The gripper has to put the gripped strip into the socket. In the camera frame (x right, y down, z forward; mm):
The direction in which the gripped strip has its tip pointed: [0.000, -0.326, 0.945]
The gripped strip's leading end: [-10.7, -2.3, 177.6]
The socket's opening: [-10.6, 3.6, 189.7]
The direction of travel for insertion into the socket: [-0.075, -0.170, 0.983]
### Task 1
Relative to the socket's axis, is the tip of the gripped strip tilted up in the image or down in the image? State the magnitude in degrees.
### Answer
9 deg up
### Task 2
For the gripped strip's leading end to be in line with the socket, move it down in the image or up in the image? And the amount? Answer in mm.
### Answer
8 mm down
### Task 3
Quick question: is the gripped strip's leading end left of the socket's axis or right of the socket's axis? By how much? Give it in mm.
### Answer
1 mm left
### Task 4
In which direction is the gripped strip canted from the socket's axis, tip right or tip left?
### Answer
Right
